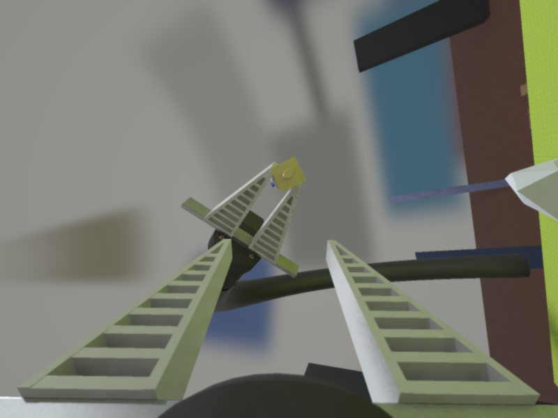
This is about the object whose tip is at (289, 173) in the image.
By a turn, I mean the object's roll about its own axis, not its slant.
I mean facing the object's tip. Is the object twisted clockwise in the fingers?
yes
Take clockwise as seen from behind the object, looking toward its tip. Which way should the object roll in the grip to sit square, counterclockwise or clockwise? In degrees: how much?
clockwise, 28.6 degrees
